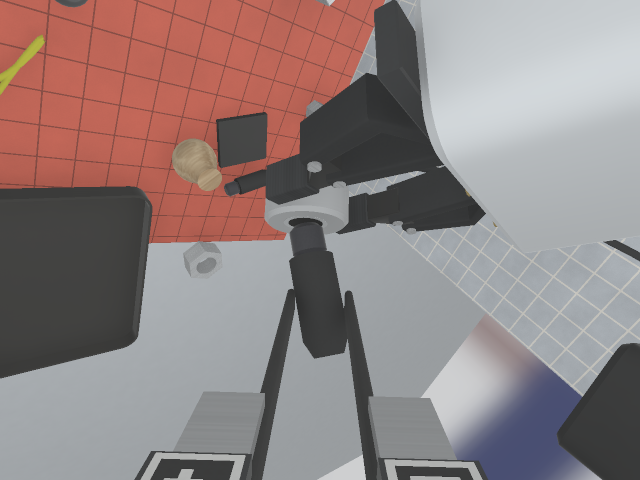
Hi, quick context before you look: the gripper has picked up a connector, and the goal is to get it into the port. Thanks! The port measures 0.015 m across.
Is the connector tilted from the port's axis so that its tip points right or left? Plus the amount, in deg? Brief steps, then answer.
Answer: Tip at (305,226)
50 mm back along its center line: (327,344)
If it were straight, that would be at (300,346)
The difference has a component of 26.9 px right
At about 2.53 px/mm, that's 26.9 / 2.53 = 10.6 mm
Its back end leans asin(10.6 / 50) = 12° that way, so its tip points left
=> 12° left
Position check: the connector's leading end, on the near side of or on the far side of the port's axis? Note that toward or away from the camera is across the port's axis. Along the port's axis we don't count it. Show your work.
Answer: Tip at (305,226), port at (305,223)
Gap along the axis ≈ 2.1 mm
Pushed straight in, it lands at (305,221)
Its miss has a component of 1.7 px to the near side
Scale that way ≈ 0.75 px/mm
Offset = 1.7 / 0.75 = 2.3 mm
=> near side
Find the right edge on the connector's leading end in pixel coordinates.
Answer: (316,224)
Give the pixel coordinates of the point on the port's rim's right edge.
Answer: (322,224)
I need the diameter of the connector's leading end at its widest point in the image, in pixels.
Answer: 24
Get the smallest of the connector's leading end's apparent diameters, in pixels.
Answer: 7
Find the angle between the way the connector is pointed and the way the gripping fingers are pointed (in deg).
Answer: 64
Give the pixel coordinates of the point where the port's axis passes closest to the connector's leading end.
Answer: (305,227)
